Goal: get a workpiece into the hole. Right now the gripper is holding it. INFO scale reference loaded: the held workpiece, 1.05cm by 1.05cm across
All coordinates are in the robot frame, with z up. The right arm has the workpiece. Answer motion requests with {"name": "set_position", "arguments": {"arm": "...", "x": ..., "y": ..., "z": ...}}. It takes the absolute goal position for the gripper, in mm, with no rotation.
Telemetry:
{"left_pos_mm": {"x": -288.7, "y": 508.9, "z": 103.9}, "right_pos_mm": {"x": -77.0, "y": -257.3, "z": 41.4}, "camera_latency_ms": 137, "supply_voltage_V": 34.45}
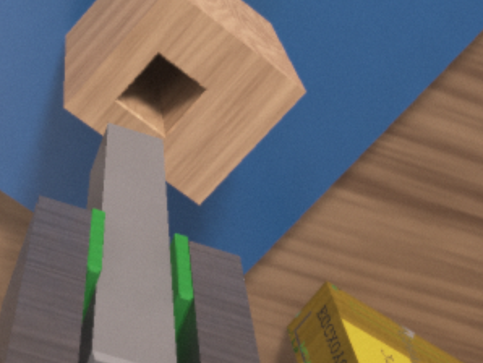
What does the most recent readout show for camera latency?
137 ms
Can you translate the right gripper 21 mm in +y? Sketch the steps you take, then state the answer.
Now at {"x": -77.0, "y": -257.3, "z": 41.4}
Move by {"x": 0.0, "y": 21.0, "z": 0.0}
x: -77.0 + 0.0 = -77.0
y: -257.3 + 21.0 = -236.3
z: 41.4 + 0.0 = 41.4
Answer: {"name": "set_position", "arguments": {"arm": "right", "x": -77.0, "y": -236.3, "z": 41.4}}
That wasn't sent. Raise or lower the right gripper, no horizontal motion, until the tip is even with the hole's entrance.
{"name": "set_position", "arguments": {"arm": "right", "x": -77.0, "y": -257.3, "z": 34.5}}
